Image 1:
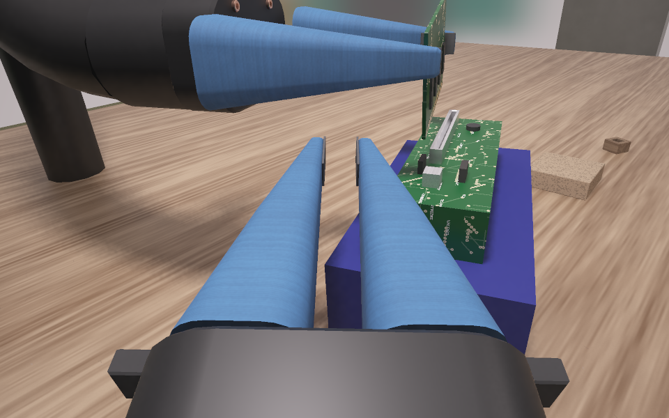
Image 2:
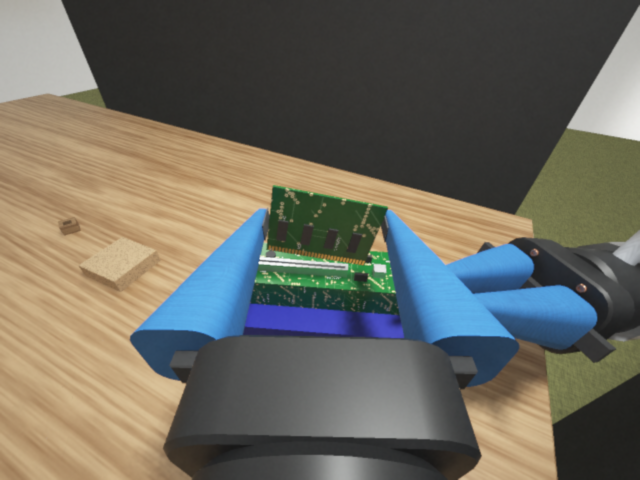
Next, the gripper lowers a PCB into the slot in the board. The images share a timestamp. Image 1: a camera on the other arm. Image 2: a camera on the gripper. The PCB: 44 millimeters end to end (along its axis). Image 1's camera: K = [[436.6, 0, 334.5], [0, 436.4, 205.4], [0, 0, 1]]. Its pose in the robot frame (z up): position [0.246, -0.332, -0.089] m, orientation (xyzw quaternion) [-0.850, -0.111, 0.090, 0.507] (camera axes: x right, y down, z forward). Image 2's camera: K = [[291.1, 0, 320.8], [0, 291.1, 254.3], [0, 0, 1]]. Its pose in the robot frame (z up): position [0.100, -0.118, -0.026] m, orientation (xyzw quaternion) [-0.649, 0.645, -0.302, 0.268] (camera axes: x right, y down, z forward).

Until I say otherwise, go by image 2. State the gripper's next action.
Tilt the PCB's tail end 9 degrees to the left, pivoting on its bottom. Twist it 2 degrees clockwise, as seen from its tail end. Shift the PCB 11.0 mm to the left and 6.6 mm away from the viewer. Then push it straight in.
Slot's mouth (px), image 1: x=446, y=127
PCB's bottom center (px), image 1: x=433, y=109
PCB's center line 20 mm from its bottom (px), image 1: x=434, y=68
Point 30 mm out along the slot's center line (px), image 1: x=451, y=66
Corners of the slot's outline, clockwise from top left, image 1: x=452, y=110, x=456, y=110, x=439, y=148, x=434, y=147
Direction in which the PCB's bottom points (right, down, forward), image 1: [0.10, 0.80, 0.59]
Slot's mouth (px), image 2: x=298, y=263
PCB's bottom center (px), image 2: x=315, y=257
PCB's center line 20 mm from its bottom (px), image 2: x=322, y=232
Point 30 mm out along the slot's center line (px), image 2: x=298, y=226
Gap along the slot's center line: 12.0 mm
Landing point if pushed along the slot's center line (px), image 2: x=315, y=270
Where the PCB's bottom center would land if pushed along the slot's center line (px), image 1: x=431, y=133
